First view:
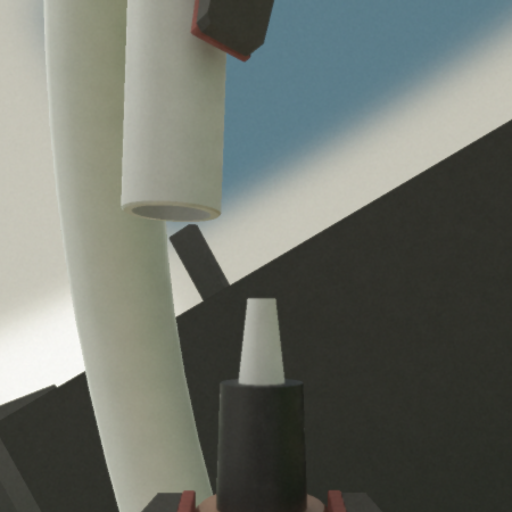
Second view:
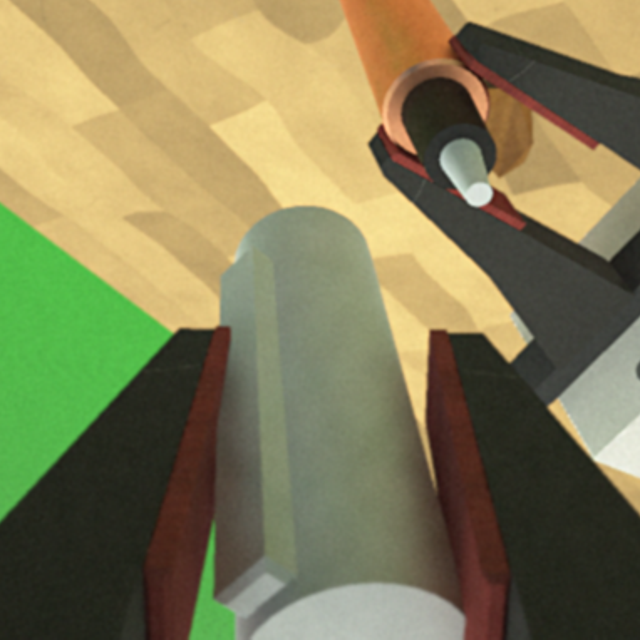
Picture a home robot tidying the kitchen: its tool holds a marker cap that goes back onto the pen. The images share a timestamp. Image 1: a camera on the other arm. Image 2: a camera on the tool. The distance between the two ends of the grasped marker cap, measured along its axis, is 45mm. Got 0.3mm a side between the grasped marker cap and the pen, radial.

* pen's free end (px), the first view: (261, 298)
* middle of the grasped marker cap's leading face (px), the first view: (171, 213)
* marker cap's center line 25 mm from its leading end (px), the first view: (177, 38)
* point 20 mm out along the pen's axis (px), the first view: (261, 123)
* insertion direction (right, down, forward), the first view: [0.00, 1.00, 0.04]
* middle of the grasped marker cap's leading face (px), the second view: (302, 264)
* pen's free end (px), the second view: (479, 194)
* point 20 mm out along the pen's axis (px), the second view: (528, 294)
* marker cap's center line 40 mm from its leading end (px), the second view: (348, 600)
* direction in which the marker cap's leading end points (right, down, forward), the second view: [-0.11, -0.40, 0.91]
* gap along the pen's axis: 13 mm
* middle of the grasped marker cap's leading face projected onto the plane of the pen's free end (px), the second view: (295, 202)
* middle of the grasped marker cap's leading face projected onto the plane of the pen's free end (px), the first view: (172, 302)

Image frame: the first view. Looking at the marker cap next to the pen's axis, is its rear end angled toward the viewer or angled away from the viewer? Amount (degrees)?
away, 1°

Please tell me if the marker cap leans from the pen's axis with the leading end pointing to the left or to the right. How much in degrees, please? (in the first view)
left, 2°

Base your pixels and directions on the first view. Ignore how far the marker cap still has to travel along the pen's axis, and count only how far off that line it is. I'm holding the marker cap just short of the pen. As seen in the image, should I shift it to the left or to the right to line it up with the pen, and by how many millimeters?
To the right, 11 mm

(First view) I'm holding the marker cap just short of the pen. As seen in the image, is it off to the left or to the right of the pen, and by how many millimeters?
To the left, 11 mm

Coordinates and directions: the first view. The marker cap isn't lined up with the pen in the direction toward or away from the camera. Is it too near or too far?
Too far

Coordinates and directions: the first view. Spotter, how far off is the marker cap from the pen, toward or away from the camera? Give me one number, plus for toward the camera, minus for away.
-19 mm
